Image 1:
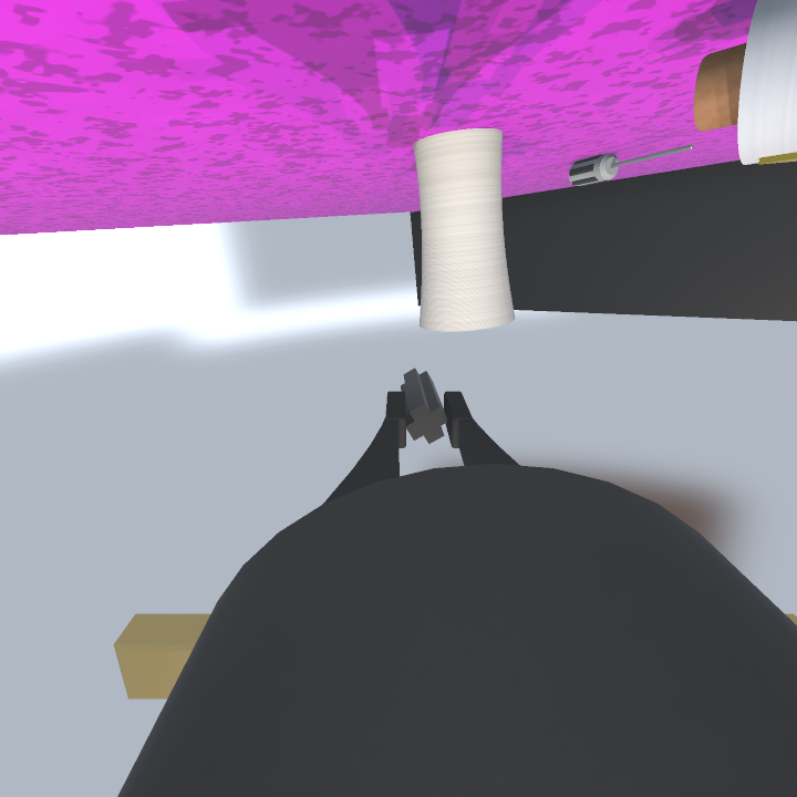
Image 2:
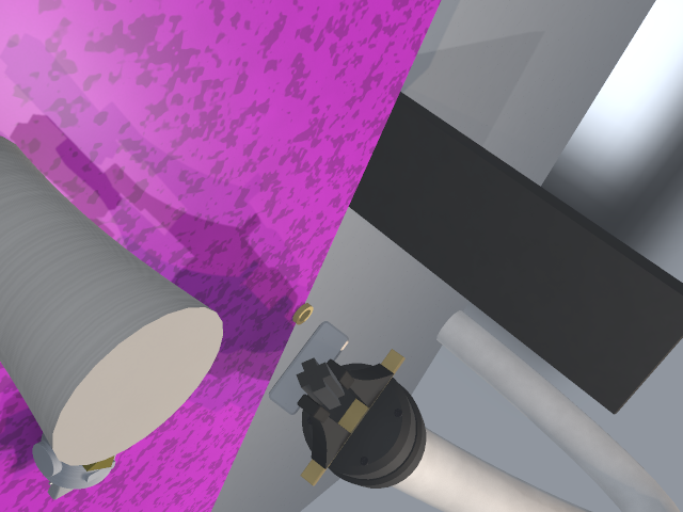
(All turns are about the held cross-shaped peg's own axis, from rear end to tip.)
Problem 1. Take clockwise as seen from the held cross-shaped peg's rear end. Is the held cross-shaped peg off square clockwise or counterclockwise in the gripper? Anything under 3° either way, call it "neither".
Counterclockwise
